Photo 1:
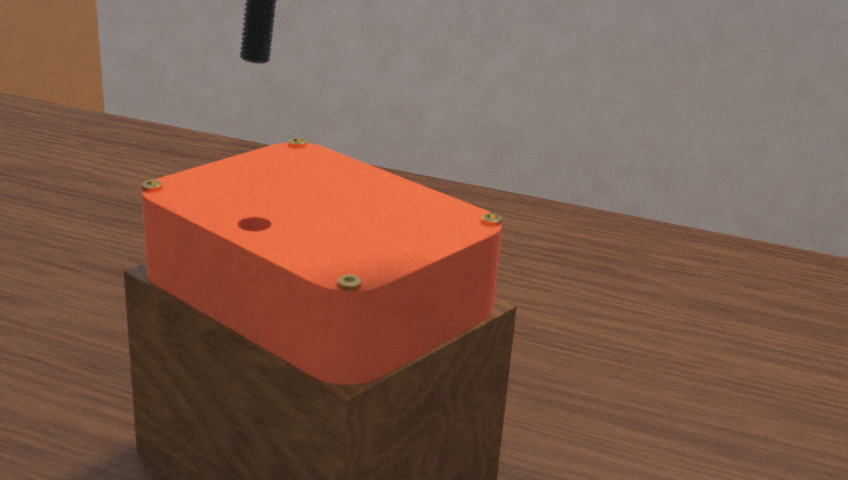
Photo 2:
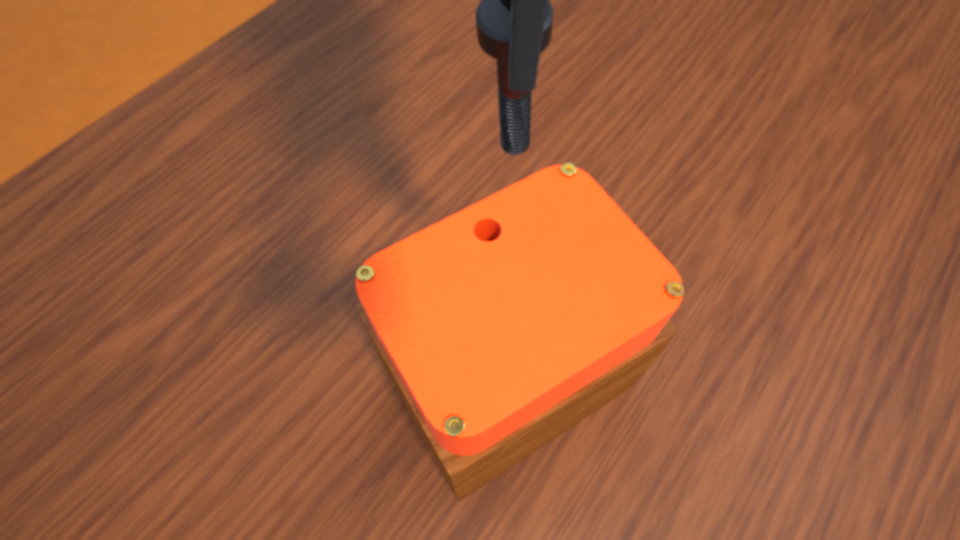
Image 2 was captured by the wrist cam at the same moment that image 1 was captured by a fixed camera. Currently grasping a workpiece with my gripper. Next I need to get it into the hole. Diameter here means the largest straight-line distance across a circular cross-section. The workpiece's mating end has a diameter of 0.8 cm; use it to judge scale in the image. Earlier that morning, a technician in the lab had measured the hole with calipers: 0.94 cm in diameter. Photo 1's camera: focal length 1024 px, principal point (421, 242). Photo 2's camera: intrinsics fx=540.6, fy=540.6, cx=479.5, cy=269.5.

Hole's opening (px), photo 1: (254, 224)
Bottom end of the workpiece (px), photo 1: (254, 58)
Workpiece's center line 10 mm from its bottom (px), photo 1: (258, 21)
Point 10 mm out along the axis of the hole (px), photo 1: (254, 190)
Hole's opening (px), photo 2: (487, 230)
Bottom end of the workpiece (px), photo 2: (515, 143)
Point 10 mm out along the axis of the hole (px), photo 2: (487, 213)
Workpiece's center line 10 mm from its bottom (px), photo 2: (514, 119)
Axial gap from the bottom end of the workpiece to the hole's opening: 44.3 mm
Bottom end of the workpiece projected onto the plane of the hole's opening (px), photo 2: (508, 234)
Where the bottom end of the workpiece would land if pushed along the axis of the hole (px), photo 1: (256, 213)

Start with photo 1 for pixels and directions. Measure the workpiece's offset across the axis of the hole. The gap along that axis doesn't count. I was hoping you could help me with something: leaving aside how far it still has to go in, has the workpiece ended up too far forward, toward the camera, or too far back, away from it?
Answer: back

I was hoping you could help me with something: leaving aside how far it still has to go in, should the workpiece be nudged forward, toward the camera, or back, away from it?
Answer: forward

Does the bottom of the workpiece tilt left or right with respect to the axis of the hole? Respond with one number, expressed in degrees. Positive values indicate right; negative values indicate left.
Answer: -6

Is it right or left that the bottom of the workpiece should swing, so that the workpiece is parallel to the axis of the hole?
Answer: Right

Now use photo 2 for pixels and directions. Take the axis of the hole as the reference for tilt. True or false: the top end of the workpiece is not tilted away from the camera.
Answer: True

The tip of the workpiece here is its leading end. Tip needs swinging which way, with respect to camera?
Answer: Toward the camera.
